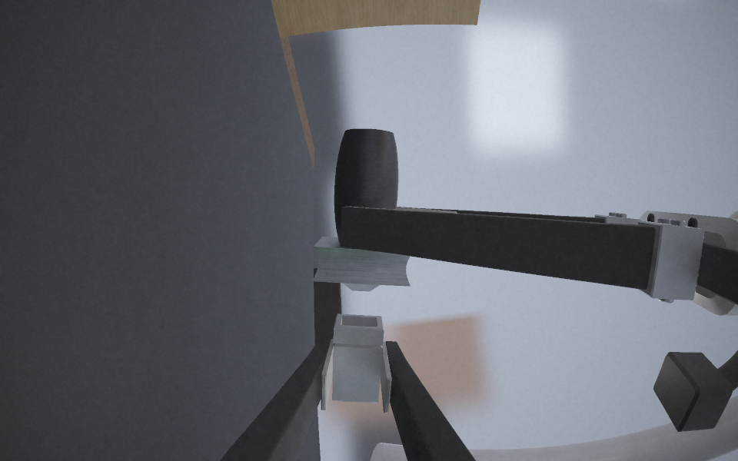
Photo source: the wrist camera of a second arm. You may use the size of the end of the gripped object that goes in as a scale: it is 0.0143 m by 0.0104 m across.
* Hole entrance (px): (359, 321)
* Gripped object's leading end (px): (361, 289)
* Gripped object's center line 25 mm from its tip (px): (364, 226)
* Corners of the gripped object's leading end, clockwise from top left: (352, 287), (369, 288), (369, 291), (352, 290)
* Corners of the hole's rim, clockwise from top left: (342, 315), (376, 317), (377, 326), (340, 325)
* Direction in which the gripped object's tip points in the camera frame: [-0.05, 0.99, 0.11]
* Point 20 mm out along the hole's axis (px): (361, 273)
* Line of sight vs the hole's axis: 68.8°
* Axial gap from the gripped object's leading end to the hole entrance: 14 mm
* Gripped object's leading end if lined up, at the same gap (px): (360, 289)
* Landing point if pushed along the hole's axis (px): (359, 321)
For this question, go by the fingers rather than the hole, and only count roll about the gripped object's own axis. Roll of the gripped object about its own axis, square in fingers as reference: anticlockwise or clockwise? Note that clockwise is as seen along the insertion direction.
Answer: Anticlockwise
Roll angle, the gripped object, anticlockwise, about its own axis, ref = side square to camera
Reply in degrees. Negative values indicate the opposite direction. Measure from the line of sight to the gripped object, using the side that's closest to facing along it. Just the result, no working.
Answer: 0.0
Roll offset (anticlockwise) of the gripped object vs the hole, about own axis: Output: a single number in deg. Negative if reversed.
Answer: 0.0
